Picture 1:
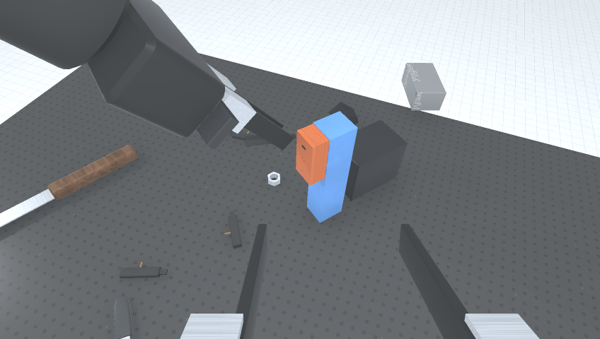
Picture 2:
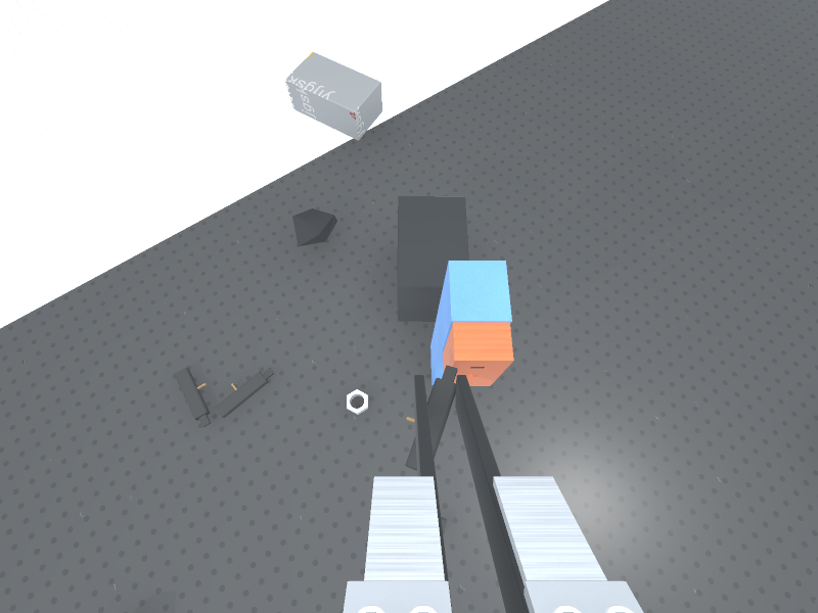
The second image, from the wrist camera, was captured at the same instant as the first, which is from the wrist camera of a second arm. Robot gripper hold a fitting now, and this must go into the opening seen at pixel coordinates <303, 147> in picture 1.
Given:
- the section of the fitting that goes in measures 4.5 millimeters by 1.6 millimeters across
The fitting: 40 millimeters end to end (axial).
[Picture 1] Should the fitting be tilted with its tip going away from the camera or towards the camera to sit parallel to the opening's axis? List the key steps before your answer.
If it were straight, the fitting would be seen about 67° from end-on
It's seen about 80° from end-on
Its rear end leans 80 - 67 = 13° away from the camera, so its tip points towards the camera
So: Away

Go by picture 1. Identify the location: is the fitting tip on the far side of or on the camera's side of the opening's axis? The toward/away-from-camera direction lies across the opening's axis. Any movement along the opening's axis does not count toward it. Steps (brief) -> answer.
Picture 1: tip at [295, 136], opening at [303, 147]
Picture 2: tip at [452, 367], opening at [477, 367]
Let g be the gap along the axis, d the offset away from picture 1's camera, and s the offset downward in picture 1
s ≈ -10.7 mm
In picture 1 it looks 2.2 mm out along the axis: 0.92 g + 0.4 d + 0.01 s = 2.2
In picture 2 it looks -9.5 mm across the axis (right is positive): -0.76 d + 0.65 s = -9.5
Solving: g = 1.1 mm, d = 3.3 mm
So: Far side

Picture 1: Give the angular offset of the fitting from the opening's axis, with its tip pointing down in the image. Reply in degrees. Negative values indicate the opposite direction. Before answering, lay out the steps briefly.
Tip at [295, 136]
30 mm back along its center line: [257, 140]
If it were straight, that would be at [262, 150]
The difference has a component of 11.5 px up in the image
At about 1.31 px/mm, that's 11.5 / 1.31 = 8.8 mm
Its rear end leans asin(8.8 / 30) = 17° that way, so its tip points down in the image
So: 17
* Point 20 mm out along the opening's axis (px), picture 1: [281, 157]
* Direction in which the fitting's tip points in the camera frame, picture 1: [0.98, -0.12, 0.18]
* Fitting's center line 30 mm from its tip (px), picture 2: [426, 443]
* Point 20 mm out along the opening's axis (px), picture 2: [480, 419]
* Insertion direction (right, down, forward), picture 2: [0.00, -0.93, 0.37]
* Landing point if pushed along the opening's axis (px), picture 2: [452, 364]
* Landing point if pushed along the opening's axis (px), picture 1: [296, 135]

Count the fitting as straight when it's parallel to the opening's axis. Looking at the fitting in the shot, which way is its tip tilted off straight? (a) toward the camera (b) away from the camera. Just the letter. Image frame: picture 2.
b

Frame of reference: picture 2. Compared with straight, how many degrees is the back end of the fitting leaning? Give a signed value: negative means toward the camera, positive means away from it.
-5°

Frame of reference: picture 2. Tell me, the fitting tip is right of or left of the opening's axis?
Left

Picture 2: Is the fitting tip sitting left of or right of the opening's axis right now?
Left
